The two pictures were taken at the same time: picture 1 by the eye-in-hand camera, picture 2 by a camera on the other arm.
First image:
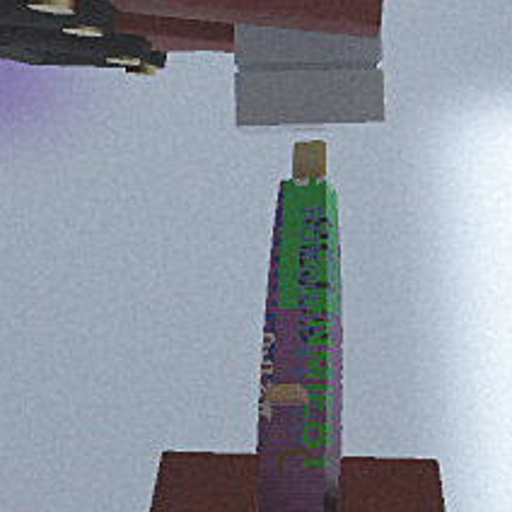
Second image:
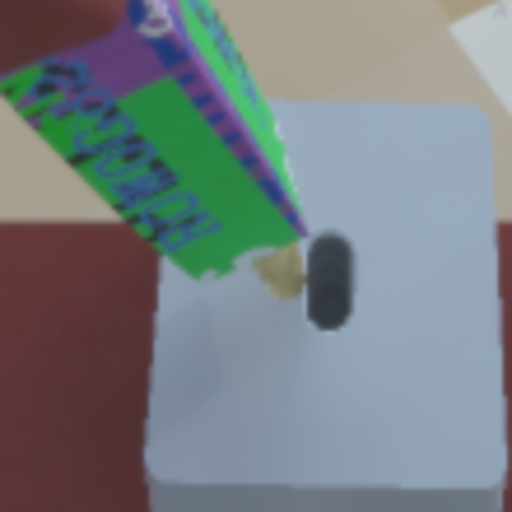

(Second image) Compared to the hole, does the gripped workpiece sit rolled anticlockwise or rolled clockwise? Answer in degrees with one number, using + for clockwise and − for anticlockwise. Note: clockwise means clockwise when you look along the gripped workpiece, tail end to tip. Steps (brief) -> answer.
Across its tip, its midline runs from (265, 266) to (300, 249)
Matched to the hole, that would run from (264, 260) to (301, 255)
So it's rolled about 17° anticlockwise
So: -17
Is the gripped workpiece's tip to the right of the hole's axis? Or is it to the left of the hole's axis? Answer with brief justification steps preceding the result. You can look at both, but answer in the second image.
Tip at (282, 258), hole at (329, 279)
Gap along the axis ≈ 1.9 mm
Pushed straight in, it lands at (283, 280)
Its miss has a component of 45.8 px to the left
Scale that way ≈ 22.2 px/mm
Offset = 45.8 / 22.2 = 2.1 mm
So: Left
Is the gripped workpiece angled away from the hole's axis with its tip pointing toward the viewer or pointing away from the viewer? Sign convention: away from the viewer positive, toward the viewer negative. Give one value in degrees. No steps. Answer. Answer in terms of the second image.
3
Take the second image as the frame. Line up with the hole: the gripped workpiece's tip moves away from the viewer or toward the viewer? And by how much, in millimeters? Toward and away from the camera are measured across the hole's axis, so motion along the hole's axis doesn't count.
0.0 mm
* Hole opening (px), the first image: (309, 128)
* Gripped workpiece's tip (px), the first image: (309, 143)
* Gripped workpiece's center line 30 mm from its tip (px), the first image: (301, 406)
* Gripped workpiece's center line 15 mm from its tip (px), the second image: (154, 91)
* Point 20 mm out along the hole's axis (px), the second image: (330, 15)
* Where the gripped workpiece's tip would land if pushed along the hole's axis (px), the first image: (309, 127)
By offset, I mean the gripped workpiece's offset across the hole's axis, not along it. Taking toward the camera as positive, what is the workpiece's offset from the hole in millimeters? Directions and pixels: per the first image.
2.1 mm
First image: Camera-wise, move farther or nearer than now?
Farther
